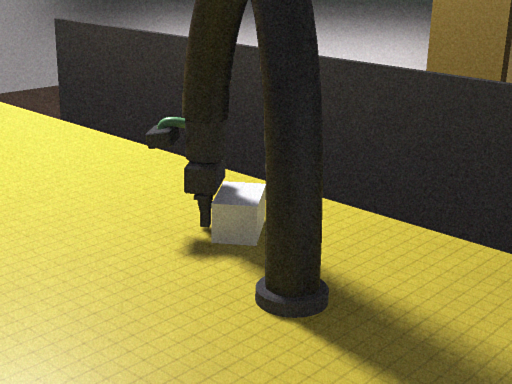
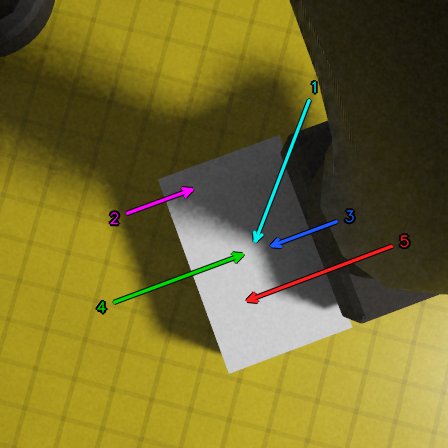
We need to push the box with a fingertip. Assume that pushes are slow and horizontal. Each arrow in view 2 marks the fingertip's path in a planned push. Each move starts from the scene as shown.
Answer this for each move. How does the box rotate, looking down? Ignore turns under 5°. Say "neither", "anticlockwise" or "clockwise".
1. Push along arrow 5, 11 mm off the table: clockwise
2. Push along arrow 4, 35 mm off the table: neither
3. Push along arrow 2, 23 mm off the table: clockwise
